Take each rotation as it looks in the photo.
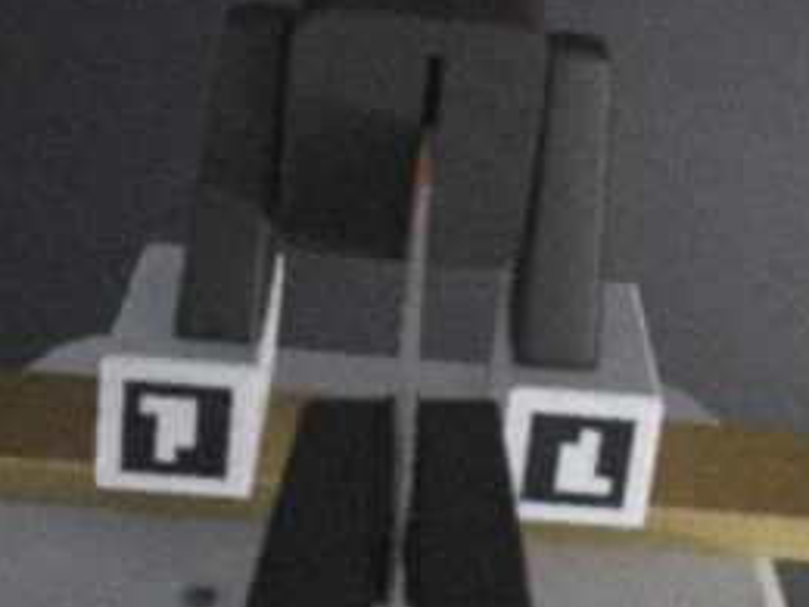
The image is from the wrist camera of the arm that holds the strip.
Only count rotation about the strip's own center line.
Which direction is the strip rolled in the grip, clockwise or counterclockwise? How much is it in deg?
Clockwise, 7°

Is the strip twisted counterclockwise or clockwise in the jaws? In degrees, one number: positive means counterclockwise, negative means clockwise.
-7
